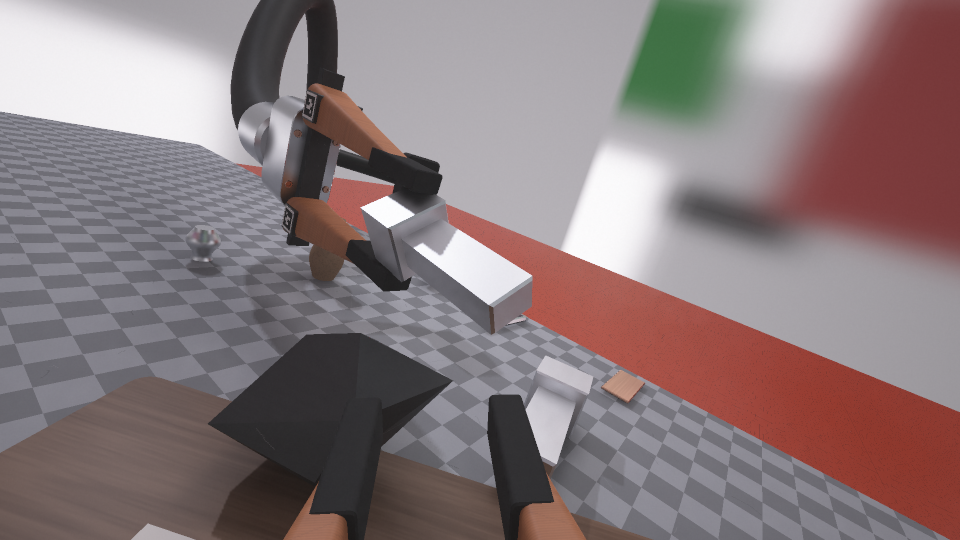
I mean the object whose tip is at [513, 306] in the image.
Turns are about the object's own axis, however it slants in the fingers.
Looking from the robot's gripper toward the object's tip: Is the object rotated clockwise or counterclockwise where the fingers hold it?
clockwise
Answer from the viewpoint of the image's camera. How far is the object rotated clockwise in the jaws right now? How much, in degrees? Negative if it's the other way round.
-31
